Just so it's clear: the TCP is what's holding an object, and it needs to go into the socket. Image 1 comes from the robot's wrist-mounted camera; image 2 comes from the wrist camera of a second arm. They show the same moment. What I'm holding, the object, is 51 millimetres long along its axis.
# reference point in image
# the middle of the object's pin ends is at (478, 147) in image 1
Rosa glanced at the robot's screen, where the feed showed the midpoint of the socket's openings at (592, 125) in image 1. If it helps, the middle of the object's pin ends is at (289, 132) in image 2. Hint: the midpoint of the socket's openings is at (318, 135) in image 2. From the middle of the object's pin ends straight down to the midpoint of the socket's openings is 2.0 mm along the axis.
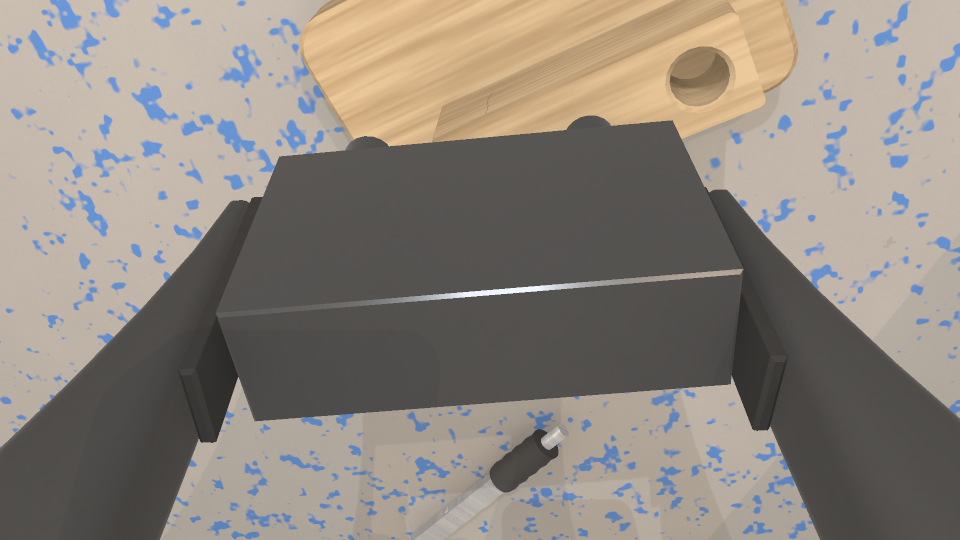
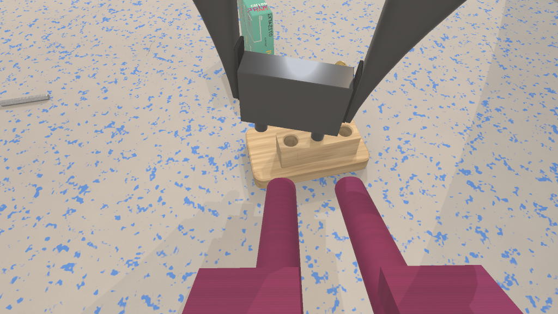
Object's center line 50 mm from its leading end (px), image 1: (482, 344)
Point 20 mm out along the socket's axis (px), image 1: (598, 181)
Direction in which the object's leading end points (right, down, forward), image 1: [-0.01, -0.58, 0.82]
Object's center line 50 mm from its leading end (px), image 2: (296, 71)
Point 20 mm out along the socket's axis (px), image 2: (321, 113)
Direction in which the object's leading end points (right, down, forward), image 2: [-0.07, 0.55, 0.83]
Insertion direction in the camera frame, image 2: [0.00, 0.60, 0.80]
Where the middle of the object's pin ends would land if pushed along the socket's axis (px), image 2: (289, 134)
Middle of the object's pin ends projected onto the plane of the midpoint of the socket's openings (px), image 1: (479, 142)
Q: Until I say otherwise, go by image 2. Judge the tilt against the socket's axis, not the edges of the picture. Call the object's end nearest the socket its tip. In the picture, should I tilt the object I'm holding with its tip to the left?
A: No
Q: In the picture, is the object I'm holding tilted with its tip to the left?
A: Yes
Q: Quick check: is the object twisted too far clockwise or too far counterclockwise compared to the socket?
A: clockwise
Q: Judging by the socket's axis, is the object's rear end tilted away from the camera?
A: No
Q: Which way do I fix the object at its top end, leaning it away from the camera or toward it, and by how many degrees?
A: Away from the camera, 3°
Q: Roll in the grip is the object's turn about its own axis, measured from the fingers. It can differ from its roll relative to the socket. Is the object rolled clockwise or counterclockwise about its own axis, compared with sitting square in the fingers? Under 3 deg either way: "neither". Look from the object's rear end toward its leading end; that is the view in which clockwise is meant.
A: Counterclockwise
